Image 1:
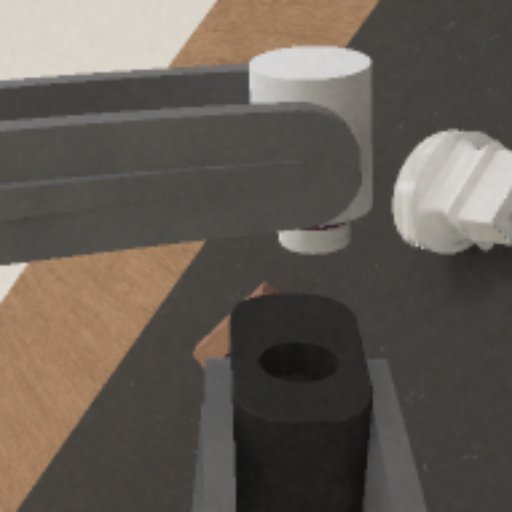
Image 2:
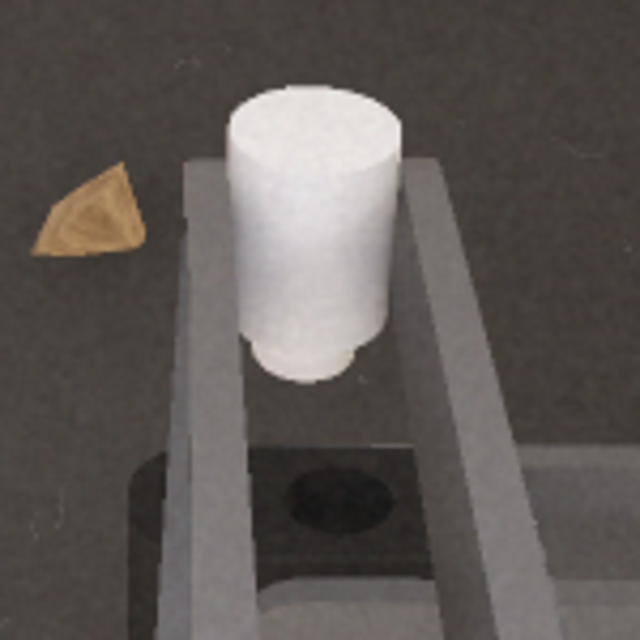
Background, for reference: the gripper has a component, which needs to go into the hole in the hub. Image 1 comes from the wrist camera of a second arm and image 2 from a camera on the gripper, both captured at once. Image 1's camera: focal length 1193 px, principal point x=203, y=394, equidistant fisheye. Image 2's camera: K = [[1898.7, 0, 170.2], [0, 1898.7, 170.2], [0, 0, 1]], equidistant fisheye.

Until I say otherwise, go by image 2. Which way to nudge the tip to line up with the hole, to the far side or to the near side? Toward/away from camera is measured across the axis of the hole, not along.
near side

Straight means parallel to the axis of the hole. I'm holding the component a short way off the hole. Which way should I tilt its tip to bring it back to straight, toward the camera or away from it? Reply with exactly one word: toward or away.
toward

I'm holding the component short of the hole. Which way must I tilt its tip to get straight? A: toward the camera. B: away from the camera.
A

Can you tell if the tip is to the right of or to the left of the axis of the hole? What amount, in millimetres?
4.9 mm left

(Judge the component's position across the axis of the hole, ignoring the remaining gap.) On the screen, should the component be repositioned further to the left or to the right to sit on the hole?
It should be repositioned further to the right.
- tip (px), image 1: x=315, y=239
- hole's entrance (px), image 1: x=299, y=361
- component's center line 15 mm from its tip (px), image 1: x=312, y=147
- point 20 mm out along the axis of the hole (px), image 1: x=304, y=245
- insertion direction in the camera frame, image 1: [0.00, 0.85, 0.52]
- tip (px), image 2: x=303, y=351
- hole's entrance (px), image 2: x=338, y=500
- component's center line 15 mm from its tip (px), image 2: x=310, y=237
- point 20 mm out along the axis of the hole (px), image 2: x=348, y=354
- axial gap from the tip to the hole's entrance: 18.9 mm
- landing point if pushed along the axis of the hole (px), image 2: x=296, y=488
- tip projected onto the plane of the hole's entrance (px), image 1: x=309, y=346
